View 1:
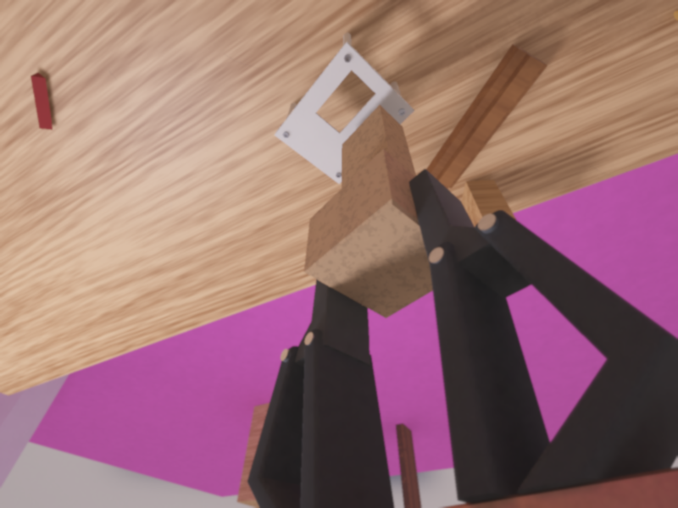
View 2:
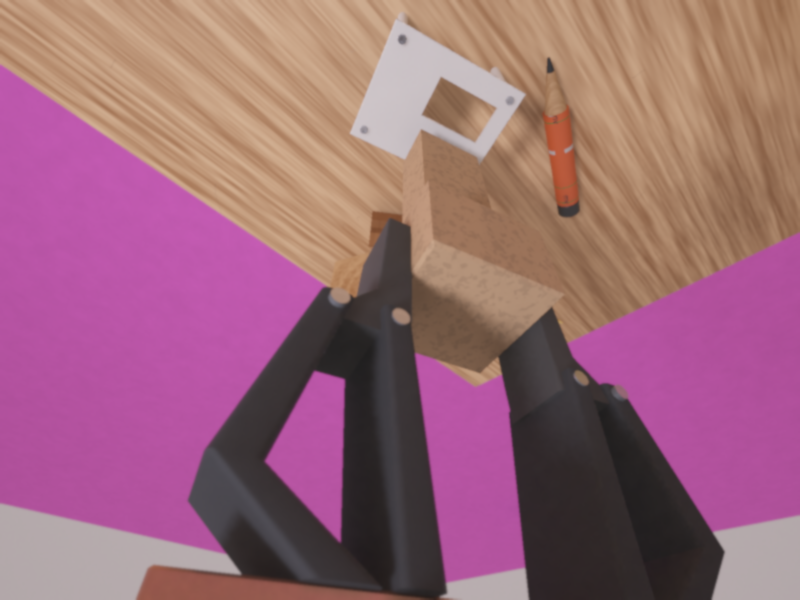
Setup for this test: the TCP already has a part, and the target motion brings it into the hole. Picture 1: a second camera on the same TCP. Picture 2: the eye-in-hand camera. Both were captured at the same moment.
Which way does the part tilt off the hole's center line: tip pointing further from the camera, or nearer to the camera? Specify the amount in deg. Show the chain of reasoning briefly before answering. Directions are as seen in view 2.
Tip at x=439, y=159
50 mm back along its center line: x=446, y=212
If it were straight, that would be at x=446, y=212
The difference has a component of 0.0 px further from the camera
At about 2.04 px/mm, that's 0.0 / 2.04 = 0.0 mm
Its back end leans asin(0.0 / 50) = 0° that way
So: 0 degrees
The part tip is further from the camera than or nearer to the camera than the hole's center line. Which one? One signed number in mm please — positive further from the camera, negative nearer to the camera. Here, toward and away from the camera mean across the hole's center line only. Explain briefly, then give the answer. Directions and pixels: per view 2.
View 2: tip at x=439, y=159, hole at x=459, y=111
View 1: tip at x=371, y=134, hole at x=345, y=103
Let g be the gap along the axis, d the offset away from view 2's camera, and s the offset to the right in view 2
s ≈ -13.7 mm
In view 2 it looks 17.9 mm out along the axis: 0.35 g + 0.93 d + 0.08 s = 17.9
In view 1 it looks 15.6 mm across the axis (right is positive): 1.0 d + 0.02 s = 15.6
Solving: g = 12.1 mm, d = 15.9 mm
So: 15.9
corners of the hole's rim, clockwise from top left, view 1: x=351, y=69, x=376, y=93, x=339, y=133, x=315, y=113
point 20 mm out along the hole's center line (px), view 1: x=345, y=117
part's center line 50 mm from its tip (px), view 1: x=377, y=180
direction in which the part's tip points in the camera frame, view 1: [0.01, -0.70, 0.71]
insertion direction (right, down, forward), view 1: [0.01, -0.70, 0.71]
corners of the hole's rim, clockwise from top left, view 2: x=440, y=76, x=498, y=108, x=475, y=143, x=421, y=115
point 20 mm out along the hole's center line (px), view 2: x=463, y=127
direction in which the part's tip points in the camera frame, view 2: [0.01, -0.70, 0.71]
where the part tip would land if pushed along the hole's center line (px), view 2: x=438, y=148
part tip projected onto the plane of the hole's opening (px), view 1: x=370, y=126
